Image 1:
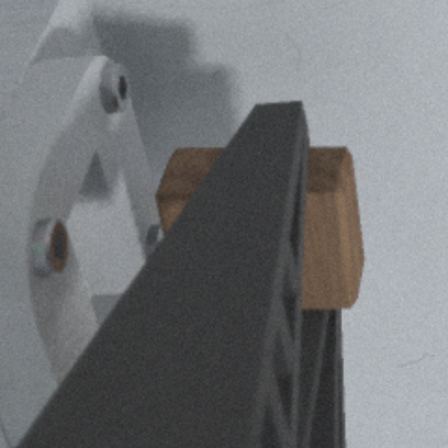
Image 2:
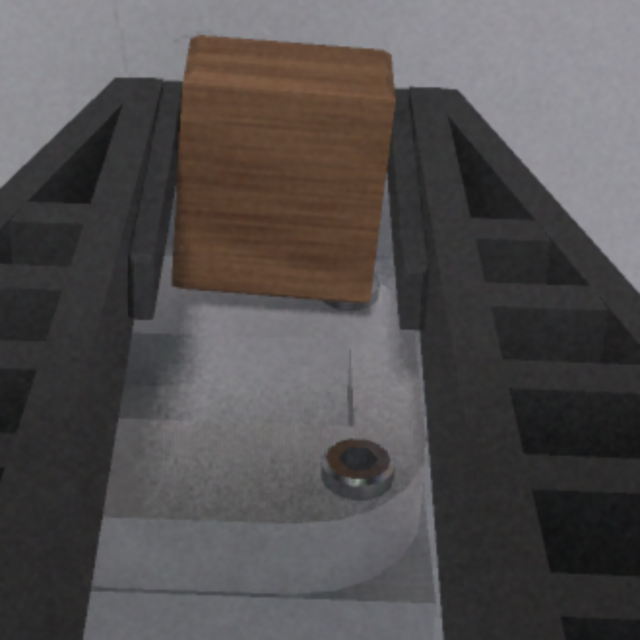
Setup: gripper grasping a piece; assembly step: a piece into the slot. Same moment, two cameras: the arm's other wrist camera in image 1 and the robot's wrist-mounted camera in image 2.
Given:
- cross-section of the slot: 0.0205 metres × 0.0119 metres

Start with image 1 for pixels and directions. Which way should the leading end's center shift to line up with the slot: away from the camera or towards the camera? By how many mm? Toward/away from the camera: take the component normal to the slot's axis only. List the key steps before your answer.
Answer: Image 1: leading end at [172, 229], slot at [104, 260]
Image 2: leading end at [271, 274], slot at [226, 377]
Let g be the gap along the axis, d the offset away from image 1's camera, and s the offset downward in image 1
s ≈ -2.8 mm
In image 1 it looks 7.3 mm out along the axis: 0.95 g + 0.33 d = 7.3
In image 2 it looks 3.7 mm across the axis (right is positive): 0.68 d + 0.73 s = 3.7
Solving: g = 4.7 mm, d = 8.4 mm
=> 8.4 mm towards
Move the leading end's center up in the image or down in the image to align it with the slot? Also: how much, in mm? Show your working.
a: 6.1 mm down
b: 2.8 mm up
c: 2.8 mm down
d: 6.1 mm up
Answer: Leading end at [172, 229], slot at [104, 260]
Gap along the axis ≈ 4.8 mm
Pushed straight in, it lands at [130, 232]
Its miss has a component of 26.3 px up in the image
Scale that way ≈ 9.44 px/mm
Offset = 26.3 / 9.44 = 2.8 mm
=> c
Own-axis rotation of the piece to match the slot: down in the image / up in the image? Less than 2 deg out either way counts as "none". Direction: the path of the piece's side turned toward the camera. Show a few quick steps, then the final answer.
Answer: Across its leading end, its midline runs from [162, 176] to [182, 279]
Matched to the slot, that would run from [162, 176] to [183, 279]
So it's rolled about 1° up in the image
=> none
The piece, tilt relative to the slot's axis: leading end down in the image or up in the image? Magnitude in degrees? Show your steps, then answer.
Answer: Leading end at [172, 229]
20 mm back along its center line: [351, 227]
If it were straight, that would be at [350, 216]
The difference has a component of 11.4 px down in the image
At about 9.22 px/mm, that's 11.4 / 9.22 = 1.2 mm
Its rear end leans asin(1.2 / 20) = 3° that way, so its leading end points up in the image
=> 3 deg up
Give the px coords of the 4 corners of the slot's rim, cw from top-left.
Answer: [96, 148], [139, 292], [113, 373], [65, 224]
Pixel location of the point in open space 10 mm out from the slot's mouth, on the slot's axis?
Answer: [198, 253]
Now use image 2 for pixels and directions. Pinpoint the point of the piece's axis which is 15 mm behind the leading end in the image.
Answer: [285, 120]
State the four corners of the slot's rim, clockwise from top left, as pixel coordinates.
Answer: [109, 332], [350, 339], [354, 426], [93, 417]
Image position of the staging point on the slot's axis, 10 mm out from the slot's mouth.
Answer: [228, 272]
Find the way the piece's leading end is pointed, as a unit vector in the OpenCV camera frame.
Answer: [-0.07, 0.89, 0.45]
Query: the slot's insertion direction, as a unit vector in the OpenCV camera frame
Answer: [-0.02, 0.91, 0.42]
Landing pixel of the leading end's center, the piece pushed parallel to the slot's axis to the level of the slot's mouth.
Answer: [269, 322]
